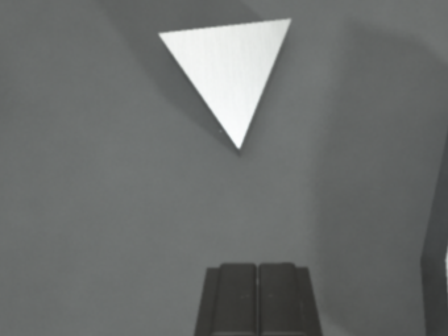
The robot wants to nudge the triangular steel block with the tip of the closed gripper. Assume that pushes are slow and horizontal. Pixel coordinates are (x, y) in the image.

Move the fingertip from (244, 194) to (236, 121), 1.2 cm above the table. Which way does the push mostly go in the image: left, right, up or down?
up

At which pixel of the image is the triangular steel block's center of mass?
(230, 75)

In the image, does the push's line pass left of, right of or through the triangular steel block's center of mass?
Through it

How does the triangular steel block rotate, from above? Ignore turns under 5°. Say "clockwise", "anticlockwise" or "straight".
straight
